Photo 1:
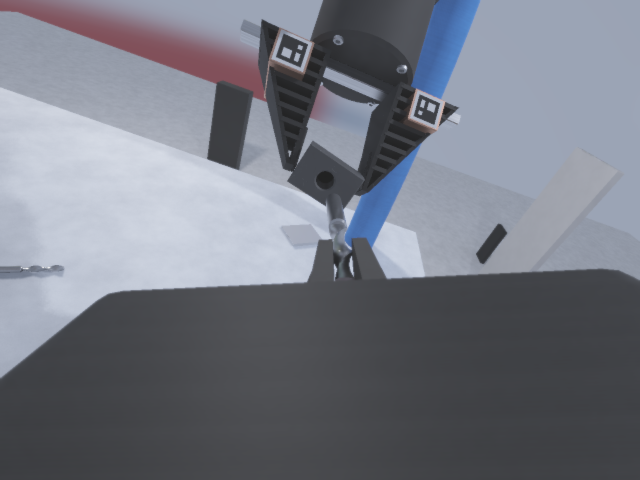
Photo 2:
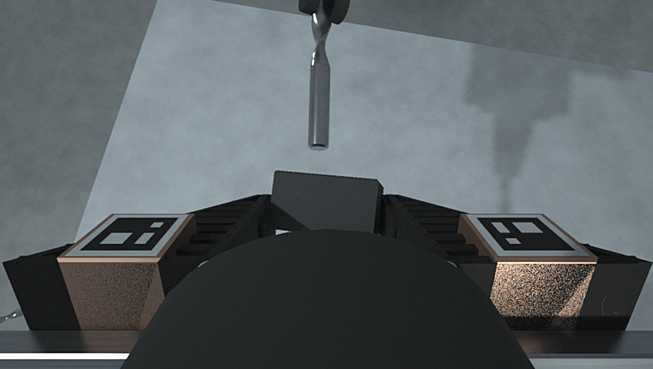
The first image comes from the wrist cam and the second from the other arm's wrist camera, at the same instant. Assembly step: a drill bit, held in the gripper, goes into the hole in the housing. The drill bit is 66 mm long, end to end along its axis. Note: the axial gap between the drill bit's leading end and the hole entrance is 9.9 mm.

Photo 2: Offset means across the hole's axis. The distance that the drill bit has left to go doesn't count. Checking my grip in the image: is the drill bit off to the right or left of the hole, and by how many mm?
Left, 6.1 mm

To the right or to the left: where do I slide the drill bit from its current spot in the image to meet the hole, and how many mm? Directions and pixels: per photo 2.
To the right, 6.1 mm

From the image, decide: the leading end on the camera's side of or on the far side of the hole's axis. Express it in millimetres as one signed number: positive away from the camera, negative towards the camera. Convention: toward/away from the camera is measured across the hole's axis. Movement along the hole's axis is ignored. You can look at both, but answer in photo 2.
5.5

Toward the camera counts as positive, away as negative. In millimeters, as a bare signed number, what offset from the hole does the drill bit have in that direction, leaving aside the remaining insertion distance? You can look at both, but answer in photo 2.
-5.5

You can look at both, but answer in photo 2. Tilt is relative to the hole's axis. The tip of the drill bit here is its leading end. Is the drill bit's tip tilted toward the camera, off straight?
Yes.

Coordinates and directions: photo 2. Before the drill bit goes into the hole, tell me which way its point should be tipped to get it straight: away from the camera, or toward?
Away

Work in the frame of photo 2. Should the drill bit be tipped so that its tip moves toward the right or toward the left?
Its tip should move toward the left.

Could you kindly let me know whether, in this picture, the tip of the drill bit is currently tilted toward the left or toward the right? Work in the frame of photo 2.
The tip is tilted toward the right.
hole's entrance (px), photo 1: (325, 180)
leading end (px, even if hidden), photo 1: (333, 200)
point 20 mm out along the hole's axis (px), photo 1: (324, 189)
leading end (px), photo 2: (318, 148)
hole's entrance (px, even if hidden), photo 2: (333, 178)
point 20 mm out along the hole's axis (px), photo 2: (340, 117)
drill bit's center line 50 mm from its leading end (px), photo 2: (321, 14)
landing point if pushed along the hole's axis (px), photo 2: (314, 177)
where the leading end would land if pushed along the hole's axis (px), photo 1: (332, 195)
